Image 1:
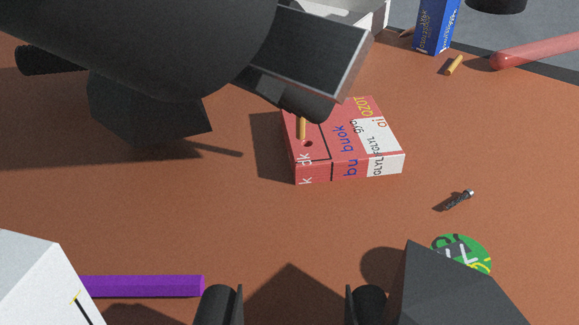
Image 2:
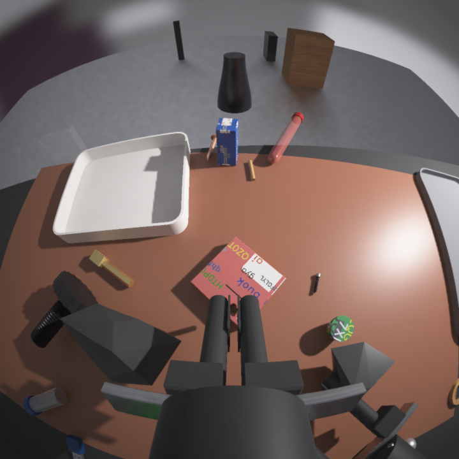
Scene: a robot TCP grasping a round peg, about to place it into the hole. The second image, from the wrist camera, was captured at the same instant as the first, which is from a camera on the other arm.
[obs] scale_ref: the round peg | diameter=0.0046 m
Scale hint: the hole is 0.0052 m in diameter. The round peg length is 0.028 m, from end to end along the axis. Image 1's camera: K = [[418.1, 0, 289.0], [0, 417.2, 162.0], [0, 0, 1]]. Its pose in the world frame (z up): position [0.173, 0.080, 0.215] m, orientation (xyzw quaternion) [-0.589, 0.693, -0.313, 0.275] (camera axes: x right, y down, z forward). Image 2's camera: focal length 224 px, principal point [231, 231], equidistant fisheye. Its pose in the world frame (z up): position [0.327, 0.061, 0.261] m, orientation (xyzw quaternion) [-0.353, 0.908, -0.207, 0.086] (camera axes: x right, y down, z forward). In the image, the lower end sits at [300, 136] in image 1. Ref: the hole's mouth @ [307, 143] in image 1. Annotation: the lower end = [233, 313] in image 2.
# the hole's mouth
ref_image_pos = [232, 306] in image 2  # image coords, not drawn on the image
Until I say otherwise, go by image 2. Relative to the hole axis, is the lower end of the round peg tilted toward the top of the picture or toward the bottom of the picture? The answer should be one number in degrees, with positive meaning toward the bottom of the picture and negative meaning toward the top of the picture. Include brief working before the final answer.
Lower end at [233, 313]
20 mm back along its center line: [233, 311]
If it were straight, that would be at [233, 311]
The difference has a component of 0.0 px toward the top of the picture
At about 1.45 px/mm, that's 0.0 / 1.45 = 0.0 mm
Its upper end leans asin(0.0 / 20) = 0° that way
Final answer: 0
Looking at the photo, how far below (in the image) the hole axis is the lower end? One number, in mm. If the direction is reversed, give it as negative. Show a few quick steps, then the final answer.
Lower end at [233, 313], hole at [232, 306]
Gap along the axis ≈ 8.2 mm
Pushed straight in, it lands at [233, 314]
Its miss has a component of 7.9 px toward the bottom of the picture
Scale that way ≈ 1.22 px/mm
Offset = 7.9 / 1.22 = 6.5 mm
Final answer: 6.5
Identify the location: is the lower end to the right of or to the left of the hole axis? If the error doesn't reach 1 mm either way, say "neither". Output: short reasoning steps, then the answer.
Lower end at [233, 313], hole at [232, 306]
Gap along the axis ≈ 8.2 mm
Pushed straight in, it lands at [233, 314]
Its miss has a component of 0.6 px to the right
Scale that way ≈ 1.26 px/mm
Offset = 0.6 / 1.26 = 0.5 mm
Final answer: neither
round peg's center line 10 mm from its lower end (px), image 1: [300, 120]
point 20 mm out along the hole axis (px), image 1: [307, 111]
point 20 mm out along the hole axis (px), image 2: [232, 303]
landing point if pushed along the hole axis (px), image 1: [300, 149]
